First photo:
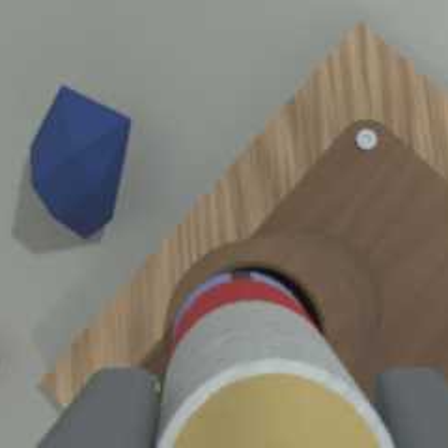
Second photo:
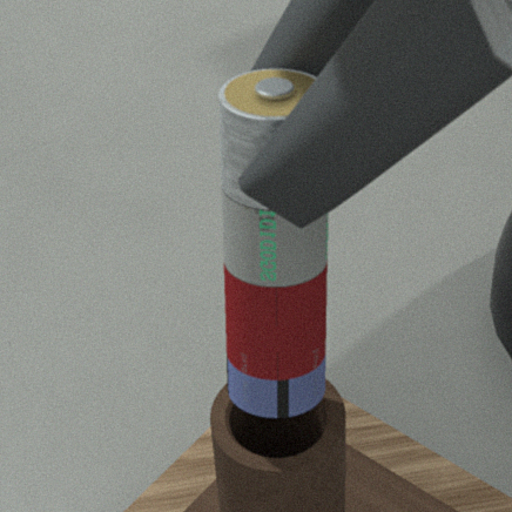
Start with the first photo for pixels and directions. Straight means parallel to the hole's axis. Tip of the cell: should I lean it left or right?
Right.
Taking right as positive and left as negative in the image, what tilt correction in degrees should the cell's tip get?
14°
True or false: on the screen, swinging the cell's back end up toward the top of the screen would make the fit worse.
False
